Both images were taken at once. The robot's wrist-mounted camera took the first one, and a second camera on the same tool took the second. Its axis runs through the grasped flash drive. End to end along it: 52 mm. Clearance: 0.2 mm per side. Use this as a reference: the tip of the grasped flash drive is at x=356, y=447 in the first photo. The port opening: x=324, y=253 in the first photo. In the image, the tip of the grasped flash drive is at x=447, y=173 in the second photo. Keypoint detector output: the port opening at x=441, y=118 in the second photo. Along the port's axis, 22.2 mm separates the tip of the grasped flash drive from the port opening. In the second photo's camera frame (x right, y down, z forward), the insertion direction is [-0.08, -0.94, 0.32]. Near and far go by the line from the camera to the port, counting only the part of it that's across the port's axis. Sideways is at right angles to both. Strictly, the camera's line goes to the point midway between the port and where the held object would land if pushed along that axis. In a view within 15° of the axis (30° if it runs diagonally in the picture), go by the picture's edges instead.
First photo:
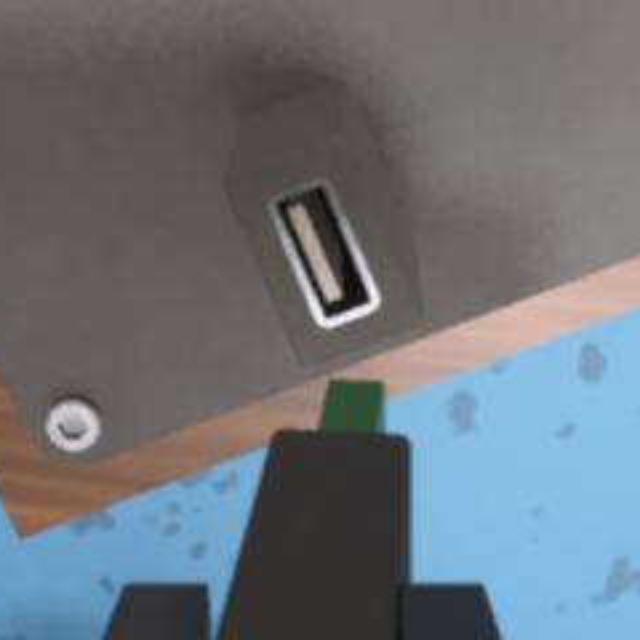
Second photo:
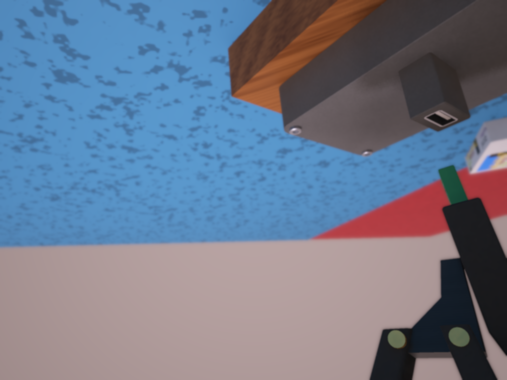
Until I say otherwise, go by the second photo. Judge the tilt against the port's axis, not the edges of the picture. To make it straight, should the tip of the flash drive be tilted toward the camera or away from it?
The tip should be tilted 2° toward the camera.
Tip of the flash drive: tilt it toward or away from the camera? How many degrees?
Toward, 2°
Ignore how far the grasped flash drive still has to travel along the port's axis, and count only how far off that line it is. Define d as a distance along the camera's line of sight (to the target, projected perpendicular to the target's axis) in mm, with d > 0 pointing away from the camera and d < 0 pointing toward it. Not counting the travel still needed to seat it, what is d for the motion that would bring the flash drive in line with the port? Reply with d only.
8.3
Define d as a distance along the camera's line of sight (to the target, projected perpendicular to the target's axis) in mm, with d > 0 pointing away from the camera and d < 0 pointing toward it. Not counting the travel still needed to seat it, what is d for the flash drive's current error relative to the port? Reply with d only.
-8.3
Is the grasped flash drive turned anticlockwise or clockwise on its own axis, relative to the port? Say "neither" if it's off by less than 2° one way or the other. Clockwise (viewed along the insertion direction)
Clockwise
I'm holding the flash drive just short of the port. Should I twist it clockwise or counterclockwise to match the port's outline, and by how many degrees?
Counterclockwise, 22 degrees.
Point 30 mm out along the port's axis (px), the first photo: x=318, y=392
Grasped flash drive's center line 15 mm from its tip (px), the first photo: x=338, y=551
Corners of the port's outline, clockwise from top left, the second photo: x=425, y=117, x=439, y=110, x=456, y=120, x=442, y=125
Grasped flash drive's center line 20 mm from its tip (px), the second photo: x=471, y=233
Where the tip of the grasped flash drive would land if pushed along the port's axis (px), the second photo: x=429, y=111
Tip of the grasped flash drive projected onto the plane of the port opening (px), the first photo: x=355, y=337
